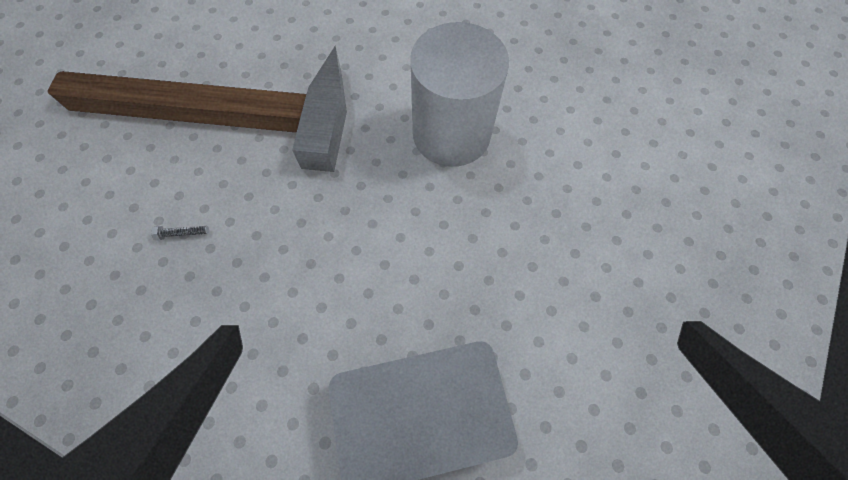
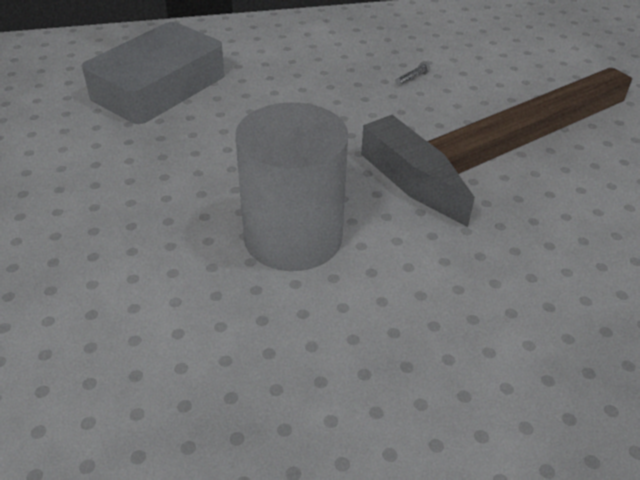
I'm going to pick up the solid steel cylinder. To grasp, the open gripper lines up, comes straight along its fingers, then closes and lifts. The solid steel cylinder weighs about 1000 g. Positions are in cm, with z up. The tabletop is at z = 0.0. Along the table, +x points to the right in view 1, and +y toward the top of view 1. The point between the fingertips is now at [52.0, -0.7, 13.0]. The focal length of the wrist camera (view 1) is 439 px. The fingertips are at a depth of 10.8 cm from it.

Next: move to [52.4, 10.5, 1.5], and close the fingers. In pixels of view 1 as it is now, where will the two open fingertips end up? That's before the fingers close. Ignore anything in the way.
[352, 173] and [537, 172]

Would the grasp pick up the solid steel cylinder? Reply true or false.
false

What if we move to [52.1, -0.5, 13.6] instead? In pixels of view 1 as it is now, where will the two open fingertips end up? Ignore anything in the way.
[232, 321] and [693, 317]

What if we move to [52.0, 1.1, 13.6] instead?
[243, 257] and [676, 254]
